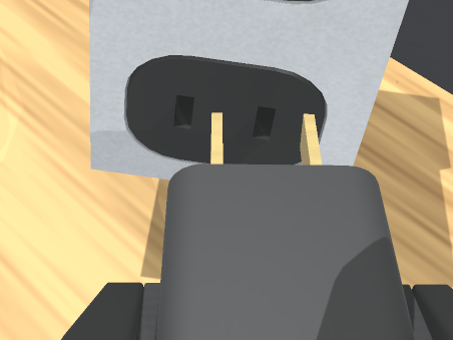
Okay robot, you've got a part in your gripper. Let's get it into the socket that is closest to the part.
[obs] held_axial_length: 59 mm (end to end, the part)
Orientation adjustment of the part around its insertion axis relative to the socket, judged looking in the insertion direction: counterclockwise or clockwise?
clockwise
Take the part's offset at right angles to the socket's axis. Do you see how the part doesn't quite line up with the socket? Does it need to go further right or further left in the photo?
It needs to go further left.
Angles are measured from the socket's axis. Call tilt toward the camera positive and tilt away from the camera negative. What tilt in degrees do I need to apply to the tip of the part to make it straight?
+7°
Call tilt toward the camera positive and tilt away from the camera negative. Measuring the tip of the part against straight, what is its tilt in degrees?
-7°
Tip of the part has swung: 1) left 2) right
1
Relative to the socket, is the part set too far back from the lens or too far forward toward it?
Too far forward toward the lens, 8.8 mm.
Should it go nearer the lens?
No
